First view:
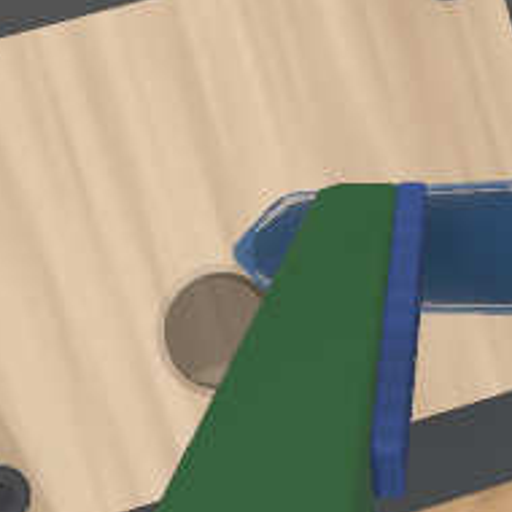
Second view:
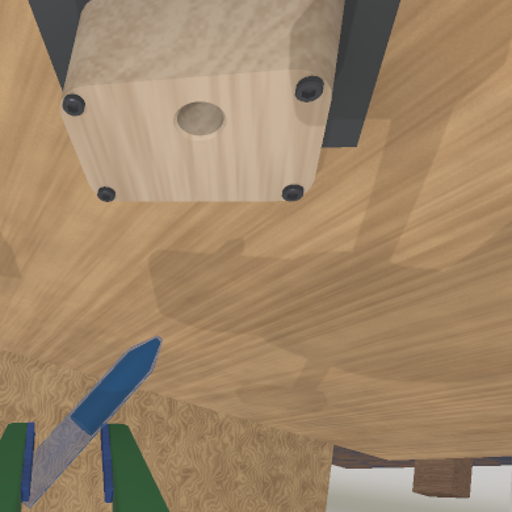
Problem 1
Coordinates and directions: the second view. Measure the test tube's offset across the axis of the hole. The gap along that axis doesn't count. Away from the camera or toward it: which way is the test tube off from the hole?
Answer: away
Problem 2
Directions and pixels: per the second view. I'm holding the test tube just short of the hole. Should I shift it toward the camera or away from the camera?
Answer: I should shift it toward the camera.
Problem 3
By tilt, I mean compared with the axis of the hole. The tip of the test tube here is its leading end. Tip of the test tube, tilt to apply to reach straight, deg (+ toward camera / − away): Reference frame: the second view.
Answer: 4°
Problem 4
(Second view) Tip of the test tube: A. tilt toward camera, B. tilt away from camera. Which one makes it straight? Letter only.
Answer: A
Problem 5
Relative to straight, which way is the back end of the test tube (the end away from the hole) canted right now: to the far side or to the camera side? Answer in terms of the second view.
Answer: Camera side
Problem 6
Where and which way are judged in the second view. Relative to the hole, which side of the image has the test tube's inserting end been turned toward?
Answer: Right
